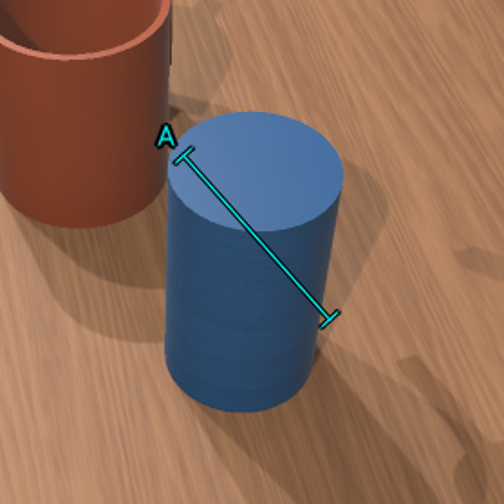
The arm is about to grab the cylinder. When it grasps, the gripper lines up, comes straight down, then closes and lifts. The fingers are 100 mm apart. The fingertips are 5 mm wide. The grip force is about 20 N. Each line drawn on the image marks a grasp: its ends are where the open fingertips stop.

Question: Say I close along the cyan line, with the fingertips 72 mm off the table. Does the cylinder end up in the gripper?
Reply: Yes
